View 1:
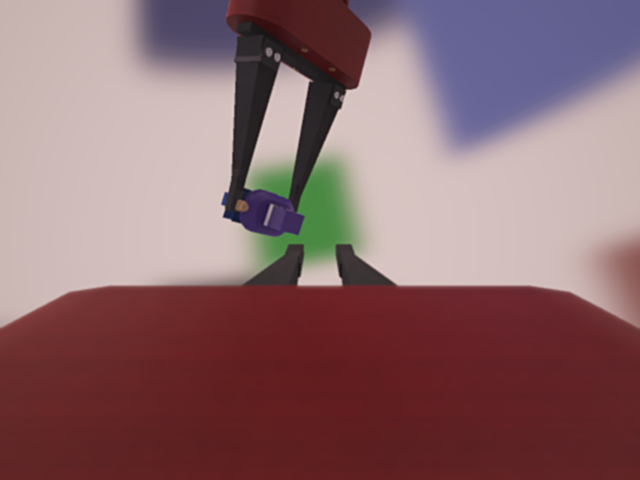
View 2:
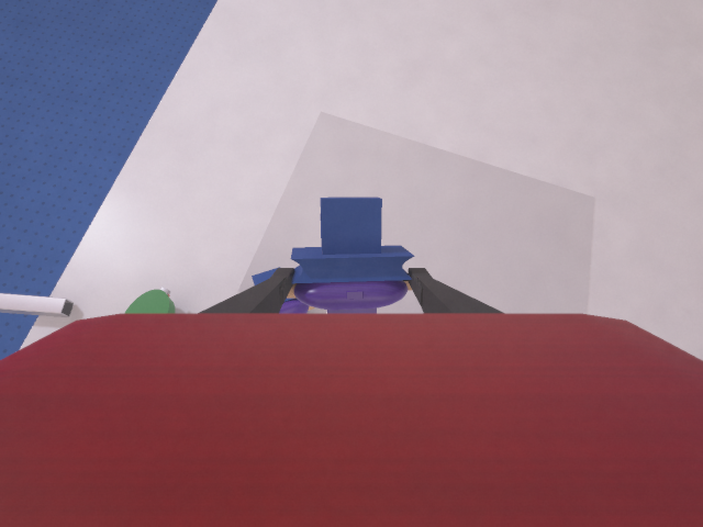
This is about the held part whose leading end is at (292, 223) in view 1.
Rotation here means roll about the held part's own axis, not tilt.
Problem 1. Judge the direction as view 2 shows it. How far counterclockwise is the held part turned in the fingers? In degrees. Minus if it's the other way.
6
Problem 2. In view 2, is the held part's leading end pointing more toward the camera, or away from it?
Away
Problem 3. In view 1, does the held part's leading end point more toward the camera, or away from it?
Toward
